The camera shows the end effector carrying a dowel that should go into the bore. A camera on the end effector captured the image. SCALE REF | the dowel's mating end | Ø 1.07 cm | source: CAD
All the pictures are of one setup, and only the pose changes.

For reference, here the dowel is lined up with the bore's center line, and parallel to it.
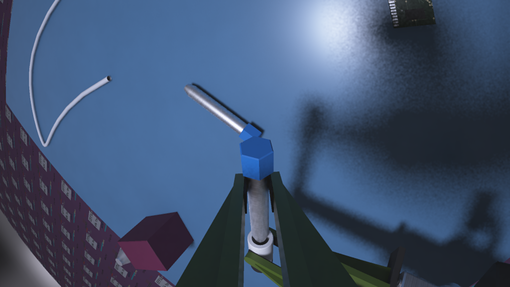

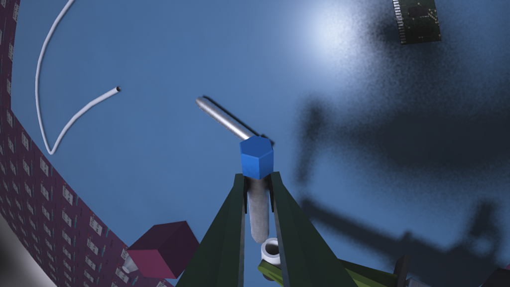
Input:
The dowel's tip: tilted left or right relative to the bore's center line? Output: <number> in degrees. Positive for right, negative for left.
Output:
0
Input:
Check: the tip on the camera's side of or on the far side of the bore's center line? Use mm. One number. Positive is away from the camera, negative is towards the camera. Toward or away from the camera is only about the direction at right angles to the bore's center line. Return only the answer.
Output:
+1
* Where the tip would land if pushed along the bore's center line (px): (260, 246)

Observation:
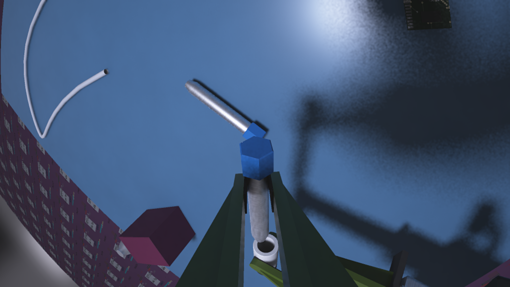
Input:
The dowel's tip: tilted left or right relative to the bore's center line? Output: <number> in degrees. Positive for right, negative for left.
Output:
0
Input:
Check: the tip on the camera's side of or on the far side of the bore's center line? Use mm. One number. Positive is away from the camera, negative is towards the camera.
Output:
+4
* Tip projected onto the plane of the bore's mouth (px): (260, 238)
